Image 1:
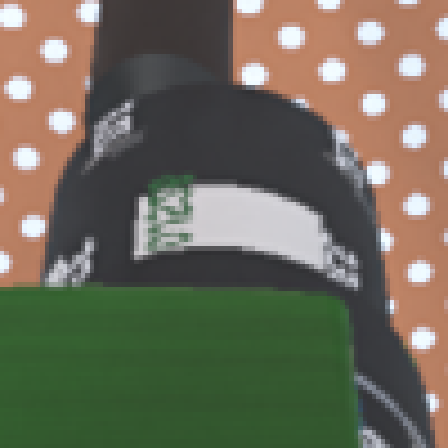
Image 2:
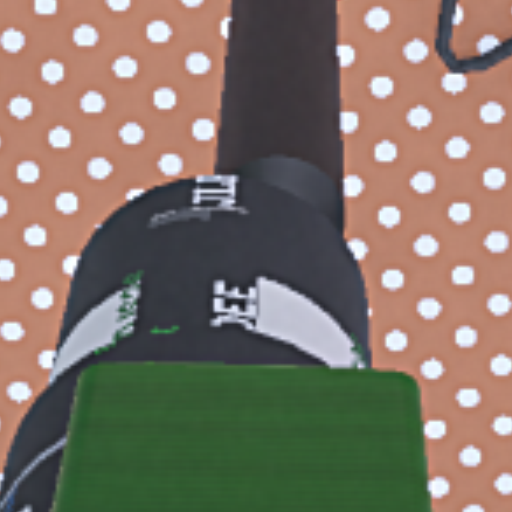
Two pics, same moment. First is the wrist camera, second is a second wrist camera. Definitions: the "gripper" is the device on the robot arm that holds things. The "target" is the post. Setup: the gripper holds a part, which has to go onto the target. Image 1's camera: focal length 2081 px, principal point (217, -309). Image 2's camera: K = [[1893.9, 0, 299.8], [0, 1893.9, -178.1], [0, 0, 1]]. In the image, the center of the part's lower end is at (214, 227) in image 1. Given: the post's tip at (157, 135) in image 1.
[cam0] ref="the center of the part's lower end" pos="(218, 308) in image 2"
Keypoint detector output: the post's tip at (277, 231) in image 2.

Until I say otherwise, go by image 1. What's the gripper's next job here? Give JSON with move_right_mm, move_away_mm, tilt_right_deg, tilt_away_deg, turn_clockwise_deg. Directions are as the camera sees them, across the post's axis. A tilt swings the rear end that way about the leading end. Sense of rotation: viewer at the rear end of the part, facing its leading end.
{"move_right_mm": -3.9, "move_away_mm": -0.1, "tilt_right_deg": 0, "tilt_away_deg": 0, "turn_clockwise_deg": 0}
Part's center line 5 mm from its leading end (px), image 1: (214, 271)
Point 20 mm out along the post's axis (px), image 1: (147, 304)
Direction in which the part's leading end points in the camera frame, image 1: [0.00, -0.29, 0.96]
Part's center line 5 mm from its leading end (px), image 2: (215, 348)
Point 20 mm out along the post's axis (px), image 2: (273, 384)
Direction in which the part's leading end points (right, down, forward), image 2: [0.00, -0.29, 0.96]
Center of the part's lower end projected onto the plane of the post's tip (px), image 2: (225, 228)
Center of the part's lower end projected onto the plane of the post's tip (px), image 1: (215, 139)
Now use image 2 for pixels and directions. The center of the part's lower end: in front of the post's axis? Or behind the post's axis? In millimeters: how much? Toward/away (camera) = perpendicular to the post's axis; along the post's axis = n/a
0.0 mm
